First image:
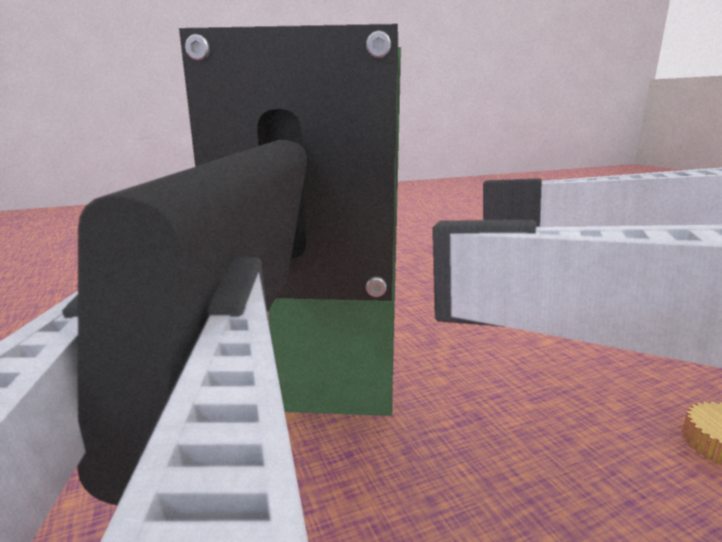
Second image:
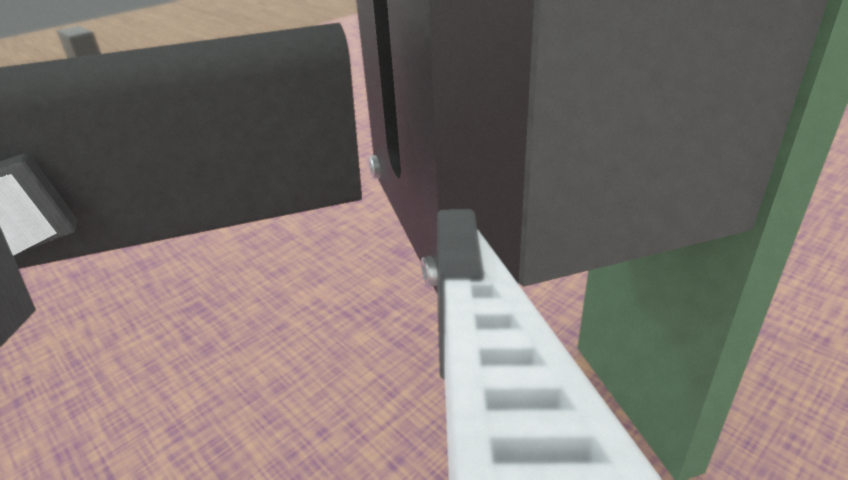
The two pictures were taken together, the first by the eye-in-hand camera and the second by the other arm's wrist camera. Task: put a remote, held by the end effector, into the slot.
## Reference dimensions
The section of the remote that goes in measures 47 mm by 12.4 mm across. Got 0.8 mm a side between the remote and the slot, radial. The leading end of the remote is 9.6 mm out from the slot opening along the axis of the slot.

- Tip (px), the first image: [277, 217]
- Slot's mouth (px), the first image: [282, 188]
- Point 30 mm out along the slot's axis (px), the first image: [258, 206]
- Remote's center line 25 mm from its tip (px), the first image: [256, 238]
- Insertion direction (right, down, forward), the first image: [0.07, -0.34, 0.94]
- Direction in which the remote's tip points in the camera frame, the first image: [0.07, -0.34, 0.94]
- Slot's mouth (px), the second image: [387, 83]
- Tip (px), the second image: [351, 120]
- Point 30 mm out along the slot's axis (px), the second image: [258, 103]
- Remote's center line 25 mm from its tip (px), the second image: [245, 138]
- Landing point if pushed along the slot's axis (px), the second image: [389, 113]
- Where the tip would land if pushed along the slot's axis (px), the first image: [284, 210]
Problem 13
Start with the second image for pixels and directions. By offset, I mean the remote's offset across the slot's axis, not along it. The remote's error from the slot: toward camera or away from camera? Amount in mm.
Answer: Away from camera, 2.7 mm.
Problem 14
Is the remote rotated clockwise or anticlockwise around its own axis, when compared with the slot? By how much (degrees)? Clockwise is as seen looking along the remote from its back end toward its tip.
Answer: 12° clockwise
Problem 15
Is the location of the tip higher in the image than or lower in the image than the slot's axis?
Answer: Lower
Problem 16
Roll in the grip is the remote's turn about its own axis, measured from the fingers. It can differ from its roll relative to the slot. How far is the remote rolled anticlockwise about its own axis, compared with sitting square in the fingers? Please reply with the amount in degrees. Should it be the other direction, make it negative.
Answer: -12
